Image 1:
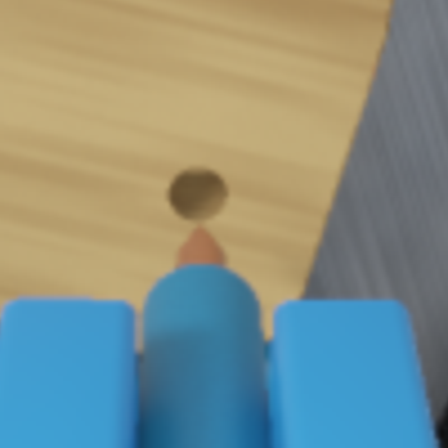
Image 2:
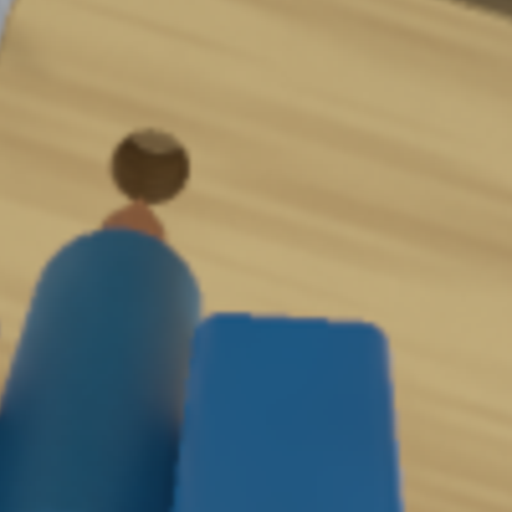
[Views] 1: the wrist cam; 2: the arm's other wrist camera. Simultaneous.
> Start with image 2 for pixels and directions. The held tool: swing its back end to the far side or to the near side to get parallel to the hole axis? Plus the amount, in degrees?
0 degrees
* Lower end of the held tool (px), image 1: (200, 228)
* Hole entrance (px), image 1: (197, 194)
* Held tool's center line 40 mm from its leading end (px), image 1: (203, 419)
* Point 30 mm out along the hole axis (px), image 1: (199, 321)
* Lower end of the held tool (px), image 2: (140, 203)
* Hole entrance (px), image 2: (150, 167)
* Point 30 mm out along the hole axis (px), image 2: (120, 314)
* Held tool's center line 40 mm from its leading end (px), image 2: (90, 436)
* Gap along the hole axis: 8.5 mm
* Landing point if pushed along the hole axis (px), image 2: (147, 166)
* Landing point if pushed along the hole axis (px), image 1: (199, 195)
